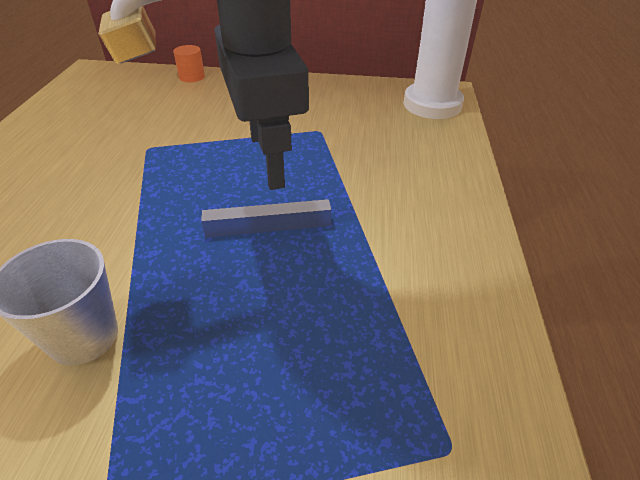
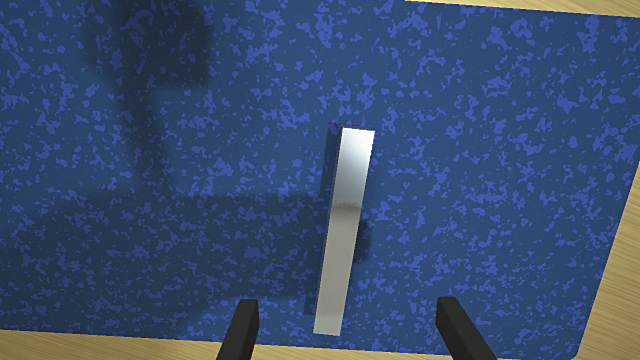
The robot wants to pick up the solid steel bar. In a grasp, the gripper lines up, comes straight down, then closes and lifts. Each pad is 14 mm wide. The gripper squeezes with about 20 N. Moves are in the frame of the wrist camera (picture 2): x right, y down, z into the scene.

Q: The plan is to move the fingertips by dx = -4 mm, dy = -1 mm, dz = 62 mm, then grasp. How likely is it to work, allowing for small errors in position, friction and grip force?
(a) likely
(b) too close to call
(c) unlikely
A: c

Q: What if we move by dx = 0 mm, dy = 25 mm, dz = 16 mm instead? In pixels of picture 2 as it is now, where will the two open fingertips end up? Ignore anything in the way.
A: (265, 350) and (423, 348)

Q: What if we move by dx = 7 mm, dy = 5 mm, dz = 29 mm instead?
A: (283, 298) and (429, 296)

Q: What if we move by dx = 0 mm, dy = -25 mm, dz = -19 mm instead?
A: (249, 266) and (453, 264)

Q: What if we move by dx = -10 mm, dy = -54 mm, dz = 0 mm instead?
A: (235, 187) and (411, 185)
